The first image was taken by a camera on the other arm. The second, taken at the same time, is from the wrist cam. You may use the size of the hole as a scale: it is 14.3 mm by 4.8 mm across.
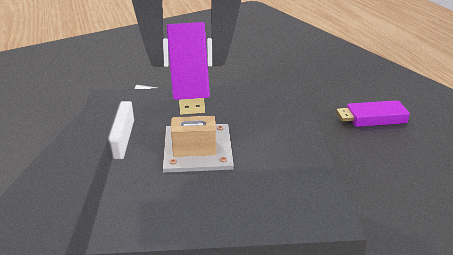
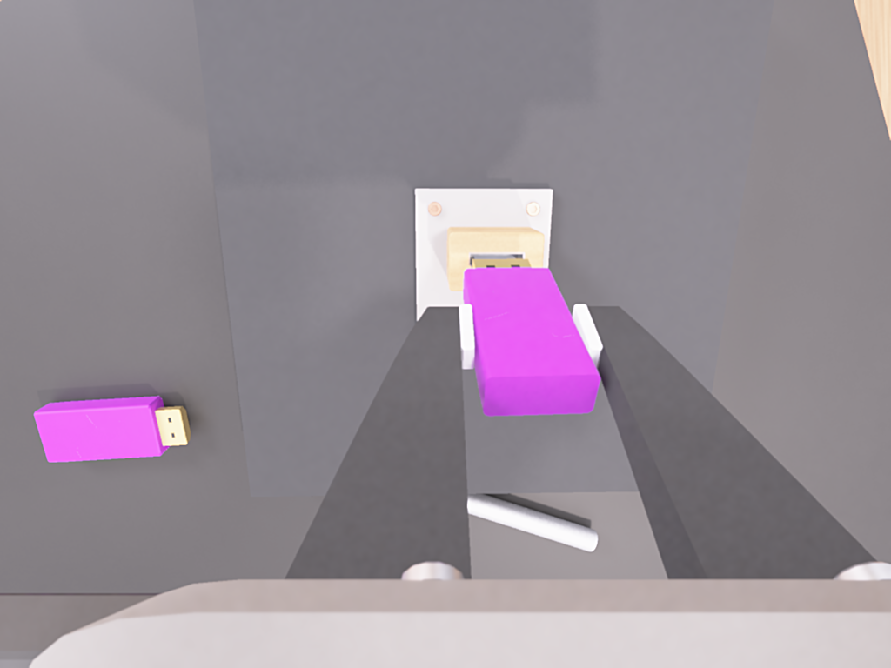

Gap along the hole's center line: 6.9 mm
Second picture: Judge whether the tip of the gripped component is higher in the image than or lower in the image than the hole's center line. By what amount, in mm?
0.0 mm
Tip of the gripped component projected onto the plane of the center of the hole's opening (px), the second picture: (496, 262)
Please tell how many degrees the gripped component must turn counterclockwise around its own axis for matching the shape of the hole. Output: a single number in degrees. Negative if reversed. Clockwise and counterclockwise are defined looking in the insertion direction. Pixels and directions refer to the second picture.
0
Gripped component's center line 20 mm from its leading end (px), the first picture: (190, 77)
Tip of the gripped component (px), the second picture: (499, 266)
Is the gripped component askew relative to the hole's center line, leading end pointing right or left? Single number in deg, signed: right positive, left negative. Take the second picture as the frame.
-2
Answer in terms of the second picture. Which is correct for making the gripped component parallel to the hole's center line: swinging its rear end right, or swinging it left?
Left
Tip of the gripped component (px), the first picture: (192, 112)
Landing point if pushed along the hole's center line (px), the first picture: (193, 123)
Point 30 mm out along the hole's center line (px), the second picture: (513, 284)
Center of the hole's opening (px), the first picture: (193, 123)
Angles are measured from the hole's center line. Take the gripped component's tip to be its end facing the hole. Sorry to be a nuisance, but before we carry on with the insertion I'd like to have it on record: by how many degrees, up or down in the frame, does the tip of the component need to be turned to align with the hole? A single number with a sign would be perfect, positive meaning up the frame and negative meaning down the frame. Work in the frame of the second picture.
-18°
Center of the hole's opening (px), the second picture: (496, 262)
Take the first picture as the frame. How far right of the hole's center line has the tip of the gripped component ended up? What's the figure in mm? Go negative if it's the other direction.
0.0
